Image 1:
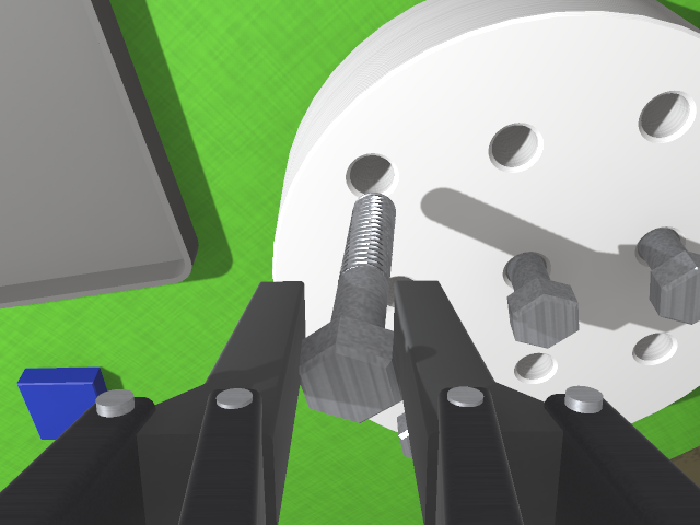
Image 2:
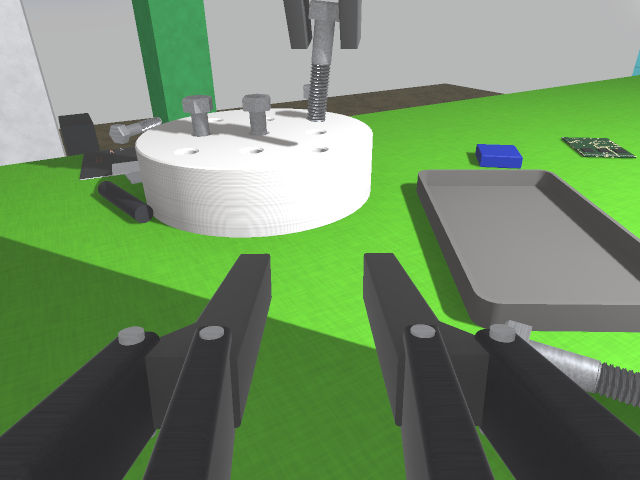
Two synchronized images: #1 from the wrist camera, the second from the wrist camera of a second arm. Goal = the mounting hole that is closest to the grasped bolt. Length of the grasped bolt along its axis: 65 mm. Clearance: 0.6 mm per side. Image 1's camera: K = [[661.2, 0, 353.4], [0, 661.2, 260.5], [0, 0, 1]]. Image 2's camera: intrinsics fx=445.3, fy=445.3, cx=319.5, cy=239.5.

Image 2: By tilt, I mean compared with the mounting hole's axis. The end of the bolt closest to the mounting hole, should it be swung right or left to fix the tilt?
It should be swung right.
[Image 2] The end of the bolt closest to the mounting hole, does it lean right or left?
It leans left.
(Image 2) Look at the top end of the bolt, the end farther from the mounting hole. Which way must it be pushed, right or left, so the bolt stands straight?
Left
